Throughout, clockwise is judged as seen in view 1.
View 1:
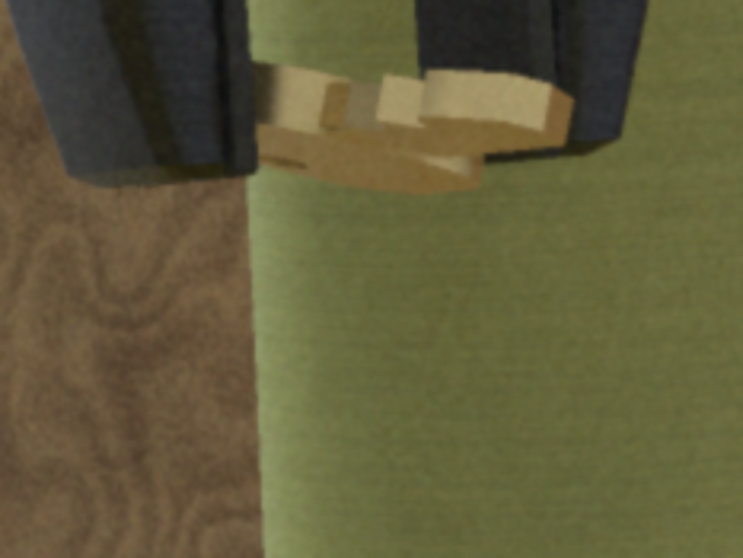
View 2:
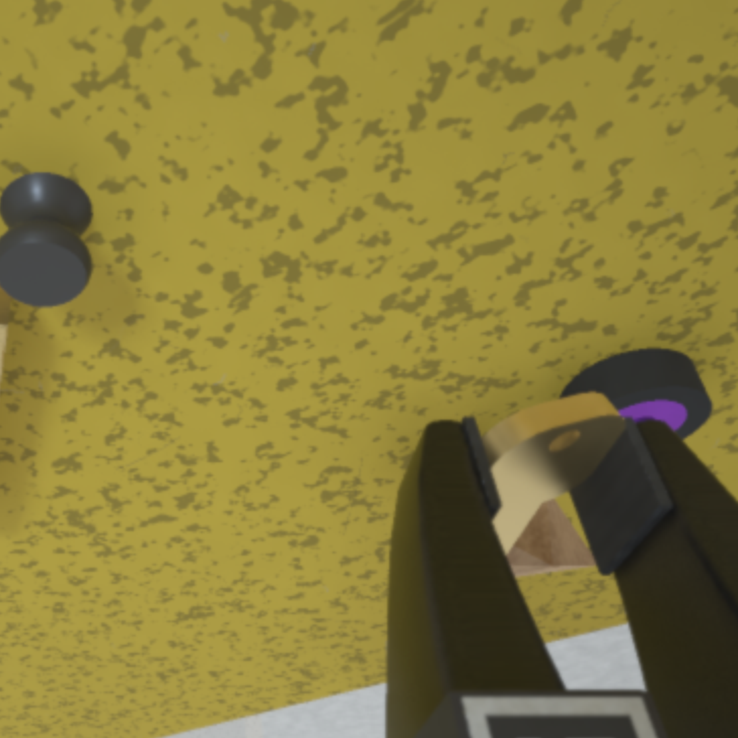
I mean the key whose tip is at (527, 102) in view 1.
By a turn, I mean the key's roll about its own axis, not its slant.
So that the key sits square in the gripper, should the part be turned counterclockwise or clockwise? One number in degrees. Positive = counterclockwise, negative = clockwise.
16
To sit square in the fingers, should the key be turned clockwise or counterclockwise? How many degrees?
counterclockwise, 16°
